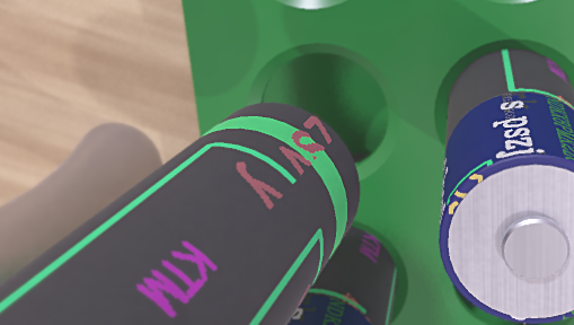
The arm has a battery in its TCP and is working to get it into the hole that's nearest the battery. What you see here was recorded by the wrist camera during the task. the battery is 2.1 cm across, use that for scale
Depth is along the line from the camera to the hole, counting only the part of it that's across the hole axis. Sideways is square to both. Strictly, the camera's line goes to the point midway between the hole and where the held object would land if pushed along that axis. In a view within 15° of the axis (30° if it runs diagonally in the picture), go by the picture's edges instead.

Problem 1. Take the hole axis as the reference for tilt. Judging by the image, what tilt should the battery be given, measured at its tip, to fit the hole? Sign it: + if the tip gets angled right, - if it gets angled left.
-9°

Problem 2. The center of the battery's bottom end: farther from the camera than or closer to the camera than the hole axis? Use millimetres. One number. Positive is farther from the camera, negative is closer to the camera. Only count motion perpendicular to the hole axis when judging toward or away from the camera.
-2.1

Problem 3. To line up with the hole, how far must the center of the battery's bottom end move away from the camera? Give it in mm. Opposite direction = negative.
2.1

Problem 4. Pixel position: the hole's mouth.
[322, 117]

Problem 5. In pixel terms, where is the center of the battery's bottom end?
[282, 179]

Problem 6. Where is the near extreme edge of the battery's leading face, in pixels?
[316, 114]

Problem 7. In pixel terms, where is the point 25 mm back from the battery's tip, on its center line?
[172, 296]

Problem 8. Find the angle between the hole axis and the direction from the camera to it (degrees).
24°

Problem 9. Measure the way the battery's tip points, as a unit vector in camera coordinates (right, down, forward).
[0.23, -0.28, 0.93]

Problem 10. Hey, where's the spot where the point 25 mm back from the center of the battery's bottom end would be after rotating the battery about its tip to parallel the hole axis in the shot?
[215, 300]

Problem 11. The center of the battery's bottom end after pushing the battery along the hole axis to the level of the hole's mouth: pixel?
[323, 104]
